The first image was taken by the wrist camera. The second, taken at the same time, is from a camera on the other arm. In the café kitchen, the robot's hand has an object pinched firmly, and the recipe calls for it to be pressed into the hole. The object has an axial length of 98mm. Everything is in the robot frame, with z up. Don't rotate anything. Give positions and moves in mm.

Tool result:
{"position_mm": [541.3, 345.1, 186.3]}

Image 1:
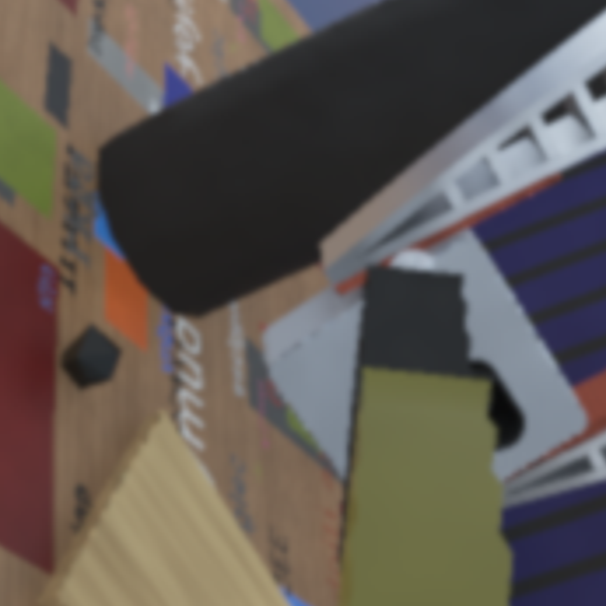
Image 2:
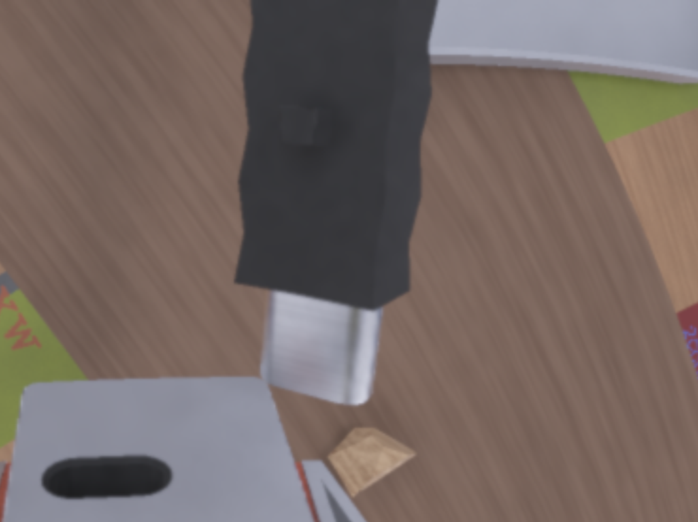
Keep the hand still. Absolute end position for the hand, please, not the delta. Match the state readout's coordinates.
[541.3, 345.1, 186.3]
